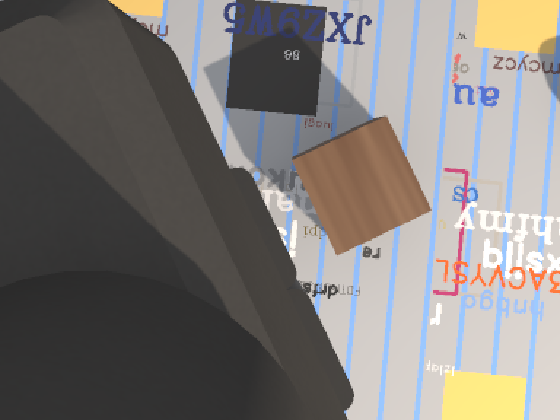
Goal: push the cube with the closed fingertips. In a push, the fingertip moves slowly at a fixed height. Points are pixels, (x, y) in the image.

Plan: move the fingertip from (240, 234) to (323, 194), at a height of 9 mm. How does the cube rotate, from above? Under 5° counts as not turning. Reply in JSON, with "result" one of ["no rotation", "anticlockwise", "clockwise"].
{"result": "no rotation"}
